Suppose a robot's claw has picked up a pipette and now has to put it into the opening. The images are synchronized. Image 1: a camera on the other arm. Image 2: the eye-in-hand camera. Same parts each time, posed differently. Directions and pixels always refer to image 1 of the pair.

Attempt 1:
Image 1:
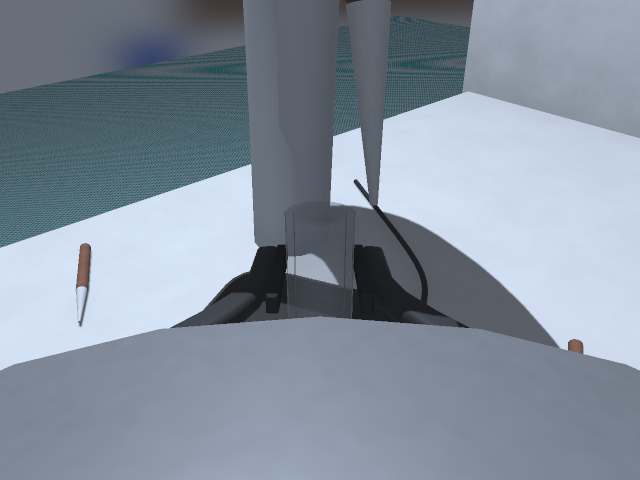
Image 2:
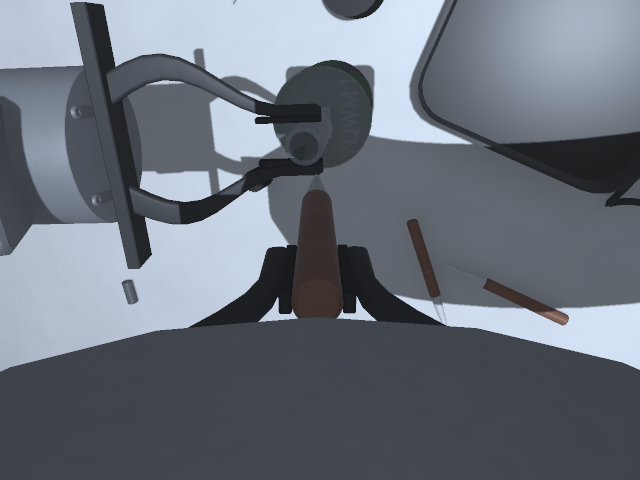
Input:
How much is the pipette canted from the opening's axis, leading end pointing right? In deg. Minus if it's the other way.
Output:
+4

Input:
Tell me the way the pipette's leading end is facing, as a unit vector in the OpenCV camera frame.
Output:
[0.06, 0.96, 0.28]

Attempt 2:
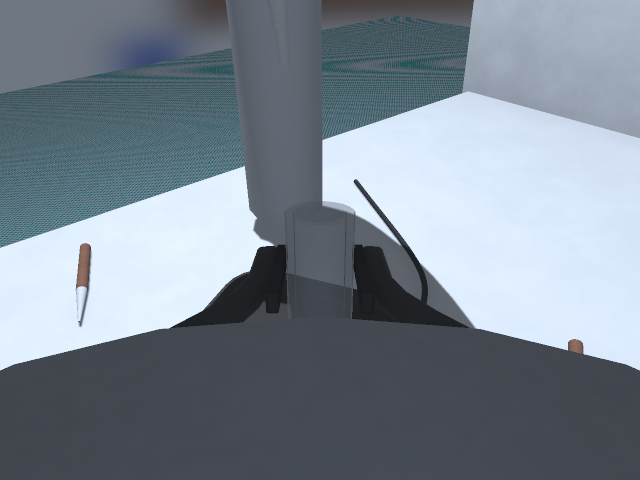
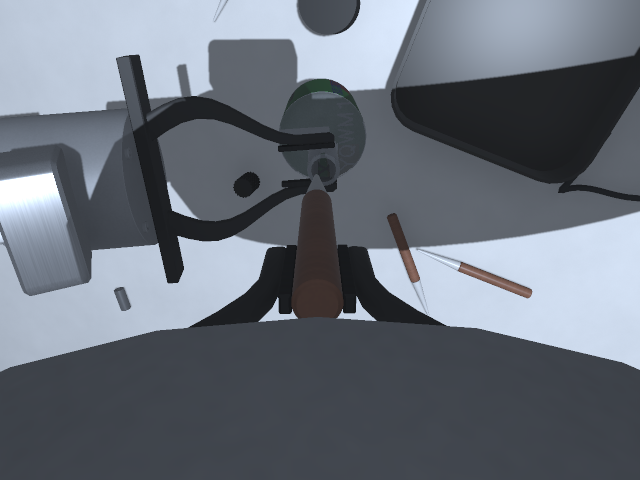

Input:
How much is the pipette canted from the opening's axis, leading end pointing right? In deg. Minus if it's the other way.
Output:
+5

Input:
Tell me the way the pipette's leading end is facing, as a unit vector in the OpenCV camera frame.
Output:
[0.09, 0.92, 0.39]

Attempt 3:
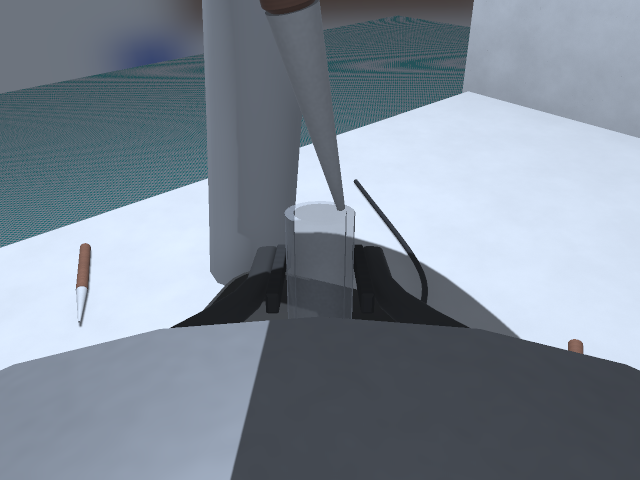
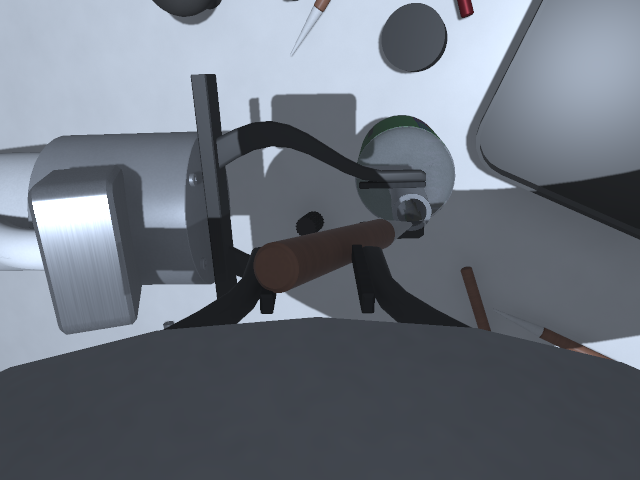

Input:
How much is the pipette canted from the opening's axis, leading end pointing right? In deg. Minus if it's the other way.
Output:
+12

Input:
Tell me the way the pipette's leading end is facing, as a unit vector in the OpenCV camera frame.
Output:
[0.22, 0.75, 0.63]

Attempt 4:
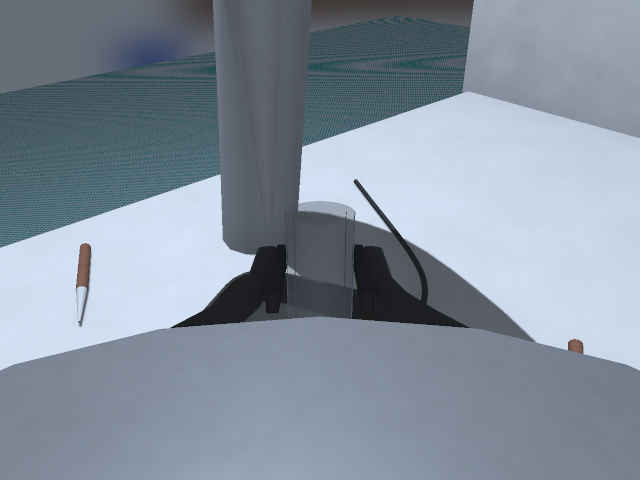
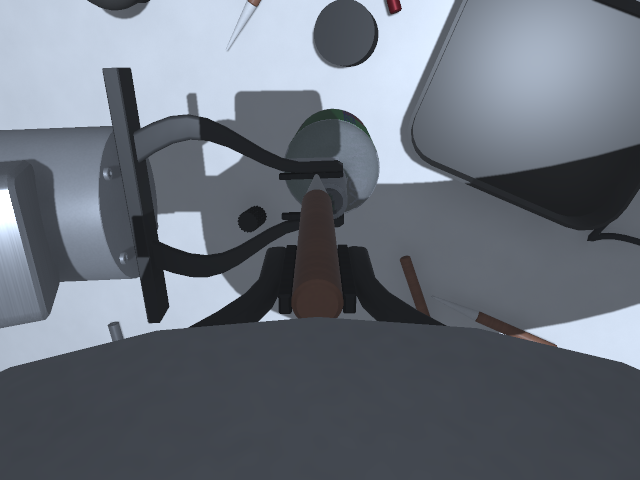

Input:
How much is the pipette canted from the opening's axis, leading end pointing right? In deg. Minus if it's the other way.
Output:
0

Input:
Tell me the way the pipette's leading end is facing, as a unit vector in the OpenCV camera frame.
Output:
[0.01, 0.93, 0.35]
